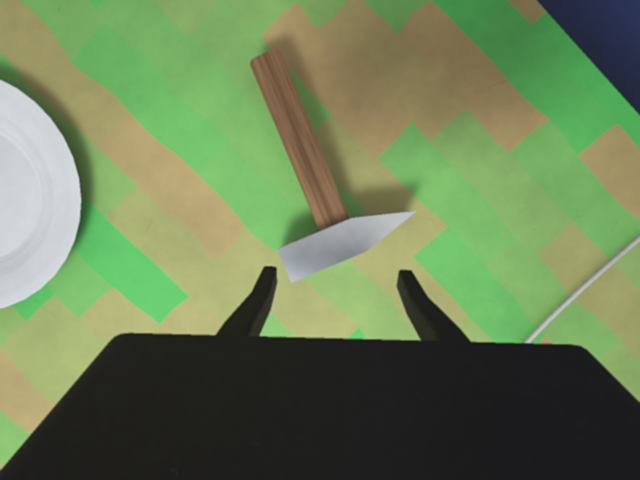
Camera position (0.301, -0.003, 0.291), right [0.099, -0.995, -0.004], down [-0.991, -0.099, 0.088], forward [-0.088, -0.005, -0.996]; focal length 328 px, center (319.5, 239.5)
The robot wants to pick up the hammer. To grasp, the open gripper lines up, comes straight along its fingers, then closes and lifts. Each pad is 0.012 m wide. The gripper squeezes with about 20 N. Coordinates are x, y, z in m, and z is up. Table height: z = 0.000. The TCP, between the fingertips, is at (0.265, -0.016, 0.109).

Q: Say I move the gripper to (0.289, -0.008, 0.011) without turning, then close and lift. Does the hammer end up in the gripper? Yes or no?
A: No

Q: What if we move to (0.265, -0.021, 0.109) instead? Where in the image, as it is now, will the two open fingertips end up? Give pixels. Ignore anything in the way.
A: (286, 276) and (406, 279)

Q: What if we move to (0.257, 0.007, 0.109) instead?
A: (235, 284) and (355, 287)

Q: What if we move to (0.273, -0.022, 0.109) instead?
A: (289, 262) and (410, 265)

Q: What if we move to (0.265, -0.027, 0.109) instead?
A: (296, 277) and (417, 280)

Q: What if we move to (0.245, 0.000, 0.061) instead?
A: (261, 287) and (356, 290)

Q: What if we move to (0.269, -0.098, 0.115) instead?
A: (427, 284) and (552, 288)

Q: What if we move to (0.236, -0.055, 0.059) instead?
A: (336, 306) and (430, 309)

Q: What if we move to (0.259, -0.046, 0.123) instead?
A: (330, 297) and (459, 301)
